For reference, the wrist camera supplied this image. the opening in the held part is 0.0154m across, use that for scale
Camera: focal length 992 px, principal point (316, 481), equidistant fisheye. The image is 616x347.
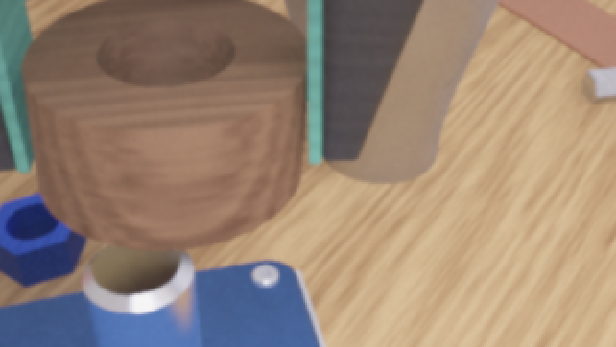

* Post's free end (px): (136, 264)
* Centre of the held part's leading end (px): (169, 166)
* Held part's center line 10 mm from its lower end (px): (167, 97)
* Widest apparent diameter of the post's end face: 90 px
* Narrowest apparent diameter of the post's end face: 59 px
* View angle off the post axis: 48.2°
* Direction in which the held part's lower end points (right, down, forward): [-0.07, 0.58, 0.81]
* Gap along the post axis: 14.3 mm
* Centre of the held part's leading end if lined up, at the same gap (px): (122, 178)
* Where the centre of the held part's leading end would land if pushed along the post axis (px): (179, 253)

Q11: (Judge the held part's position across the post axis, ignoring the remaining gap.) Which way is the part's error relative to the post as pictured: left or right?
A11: Right

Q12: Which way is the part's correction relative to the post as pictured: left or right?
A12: Left

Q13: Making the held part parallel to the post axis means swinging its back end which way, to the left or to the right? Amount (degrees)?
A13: 3.2° left

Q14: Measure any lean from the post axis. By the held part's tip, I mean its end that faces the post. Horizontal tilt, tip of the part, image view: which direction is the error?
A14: Left

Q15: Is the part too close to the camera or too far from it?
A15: Too far

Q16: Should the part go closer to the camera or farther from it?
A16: Closer
